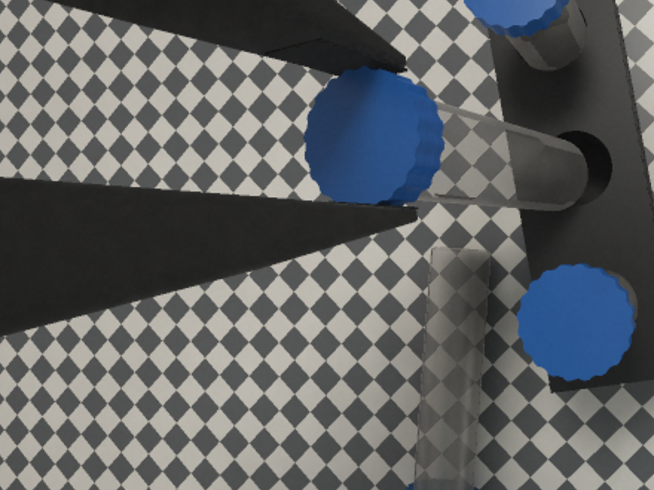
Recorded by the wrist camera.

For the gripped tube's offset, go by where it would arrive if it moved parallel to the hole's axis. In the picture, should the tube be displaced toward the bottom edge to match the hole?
No

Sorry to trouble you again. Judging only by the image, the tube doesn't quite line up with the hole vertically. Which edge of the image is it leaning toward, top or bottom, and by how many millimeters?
Bottom, 2.7 mm

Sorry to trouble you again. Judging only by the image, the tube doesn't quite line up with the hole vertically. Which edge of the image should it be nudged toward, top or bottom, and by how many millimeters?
Top, 2.7 mm

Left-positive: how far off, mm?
6.7 mm

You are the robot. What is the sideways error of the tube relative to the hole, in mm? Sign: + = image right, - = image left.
-6.7 mm

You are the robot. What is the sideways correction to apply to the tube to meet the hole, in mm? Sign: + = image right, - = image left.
+6.7 mm

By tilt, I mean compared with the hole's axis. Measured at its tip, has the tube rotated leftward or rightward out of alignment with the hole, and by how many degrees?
Rightward, 13°
